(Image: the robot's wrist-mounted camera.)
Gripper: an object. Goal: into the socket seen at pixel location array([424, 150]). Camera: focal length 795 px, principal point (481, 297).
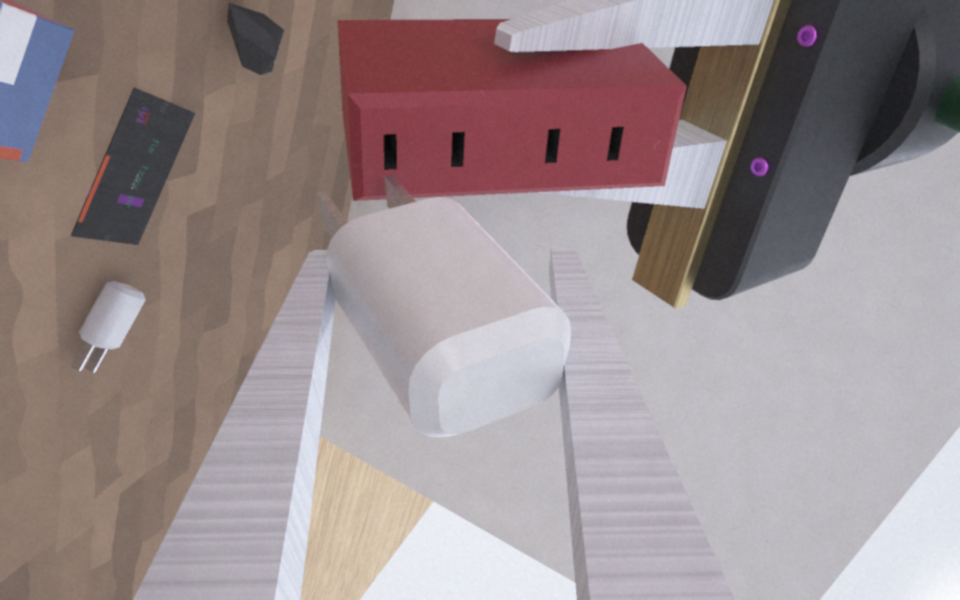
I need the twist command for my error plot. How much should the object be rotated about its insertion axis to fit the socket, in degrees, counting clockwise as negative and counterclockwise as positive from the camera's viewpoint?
-4°
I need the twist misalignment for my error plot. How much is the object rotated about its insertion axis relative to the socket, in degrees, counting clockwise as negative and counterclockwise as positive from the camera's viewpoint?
4°
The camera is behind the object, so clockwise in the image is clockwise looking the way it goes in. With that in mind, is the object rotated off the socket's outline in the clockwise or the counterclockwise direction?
It's rotated off in the counterclockwise direction.
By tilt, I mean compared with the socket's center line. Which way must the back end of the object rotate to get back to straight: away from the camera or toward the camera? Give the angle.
Toward the camera, 3°
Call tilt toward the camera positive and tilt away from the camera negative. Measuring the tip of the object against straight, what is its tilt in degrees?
+3°
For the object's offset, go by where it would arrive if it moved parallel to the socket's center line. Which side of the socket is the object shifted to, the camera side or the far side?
The far side, 3 mm.
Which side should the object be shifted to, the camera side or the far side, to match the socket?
The camera side, 3 mm.
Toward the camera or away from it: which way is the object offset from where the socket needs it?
Away
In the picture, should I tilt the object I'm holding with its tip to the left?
No
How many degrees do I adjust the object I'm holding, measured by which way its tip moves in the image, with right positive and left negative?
17°
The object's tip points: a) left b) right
a
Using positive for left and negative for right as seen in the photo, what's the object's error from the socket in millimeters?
+14 mm
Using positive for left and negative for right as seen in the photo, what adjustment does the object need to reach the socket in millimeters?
-14 mm
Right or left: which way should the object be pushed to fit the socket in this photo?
It should be pushed to the right.
